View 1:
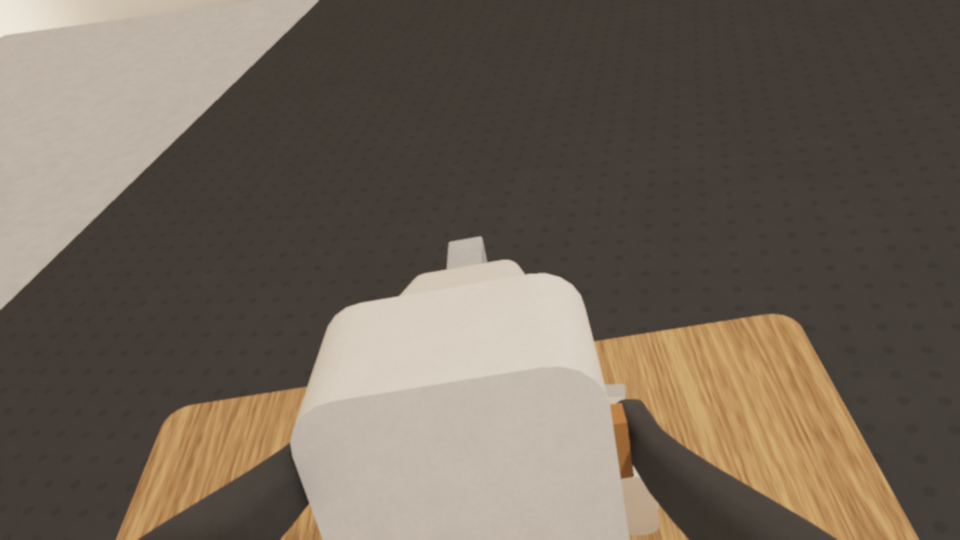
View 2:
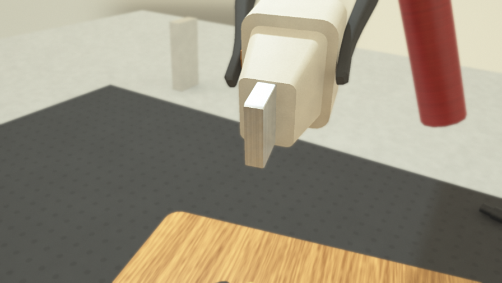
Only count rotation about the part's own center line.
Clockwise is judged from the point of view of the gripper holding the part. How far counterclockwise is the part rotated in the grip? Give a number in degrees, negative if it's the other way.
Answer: +10

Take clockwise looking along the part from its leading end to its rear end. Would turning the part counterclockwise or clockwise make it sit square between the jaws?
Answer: counterclockwise

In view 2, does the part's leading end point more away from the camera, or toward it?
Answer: toward

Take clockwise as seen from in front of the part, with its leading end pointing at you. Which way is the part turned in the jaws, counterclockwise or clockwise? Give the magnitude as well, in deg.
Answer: clockwise, 10°

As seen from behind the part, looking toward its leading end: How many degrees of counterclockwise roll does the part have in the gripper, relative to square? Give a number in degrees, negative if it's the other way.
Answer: +10
